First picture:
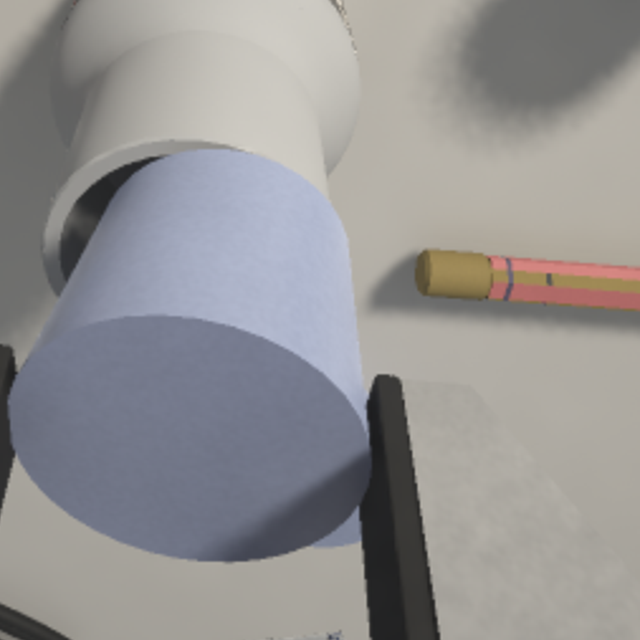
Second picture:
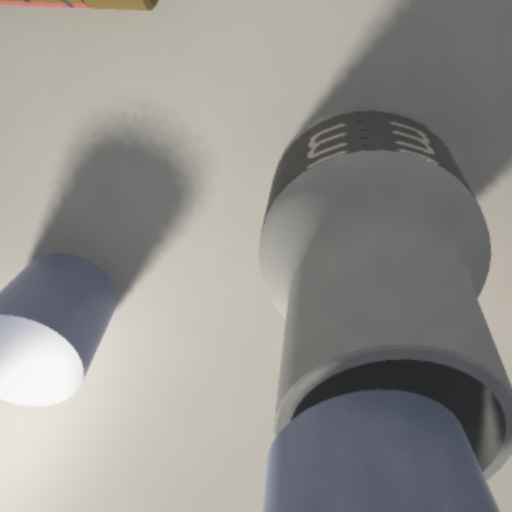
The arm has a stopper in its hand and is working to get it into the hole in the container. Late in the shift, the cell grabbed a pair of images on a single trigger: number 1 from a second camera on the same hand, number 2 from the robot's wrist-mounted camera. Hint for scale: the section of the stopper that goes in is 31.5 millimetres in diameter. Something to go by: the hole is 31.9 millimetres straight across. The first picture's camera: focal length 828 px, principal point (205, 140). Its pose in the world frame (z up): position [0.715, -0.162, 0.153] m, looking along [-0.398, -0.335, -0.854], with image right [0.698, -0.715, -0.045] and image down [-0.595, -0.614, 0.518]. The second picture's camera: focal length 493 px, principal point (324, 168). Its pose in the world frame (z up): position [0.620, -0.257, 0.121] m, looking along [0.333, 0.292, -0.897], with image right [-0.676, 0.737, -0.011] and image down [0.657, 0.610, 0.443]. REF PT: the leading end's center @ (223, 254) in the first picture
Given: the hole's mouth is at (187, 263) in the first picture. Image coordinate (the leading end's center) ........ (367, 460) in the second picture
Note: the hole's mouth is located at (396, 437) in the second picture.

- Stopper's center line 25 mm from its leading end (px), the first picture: (190, 423)
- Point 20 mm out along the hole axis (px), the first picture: (175, 389)
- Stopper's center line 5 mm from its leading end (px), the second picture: (373, 495)
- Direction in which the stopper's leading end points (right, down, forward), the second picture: [-0.09, -0.43, 0.90]
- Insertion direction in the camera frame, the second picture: [0.01, -0.44, 0.90]
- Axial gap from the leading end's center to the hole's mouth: 1.6 mm
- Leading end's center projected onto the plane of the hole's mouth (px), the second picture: (366, 450)
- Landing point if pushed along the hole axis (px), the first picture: (223, 245)
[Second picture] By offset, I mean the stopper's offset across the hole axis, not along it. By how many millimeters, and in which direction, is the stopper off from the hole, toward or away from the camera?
2.5 mm away from the camera
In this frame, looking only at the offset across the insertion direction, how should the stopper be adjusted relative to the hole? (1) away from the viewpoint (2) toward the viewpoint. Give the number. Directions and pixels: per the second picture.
2
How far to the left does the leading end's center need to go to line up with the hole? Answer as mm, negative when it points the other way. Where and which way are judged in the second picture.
-4.6
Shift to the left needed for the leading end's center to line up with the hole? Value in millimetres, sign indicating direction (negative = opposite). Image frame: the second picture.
-4.6
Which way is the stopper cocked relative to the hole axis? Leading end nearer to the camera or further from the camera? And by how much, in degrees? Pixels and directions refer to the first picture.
Nearer, 1 deg
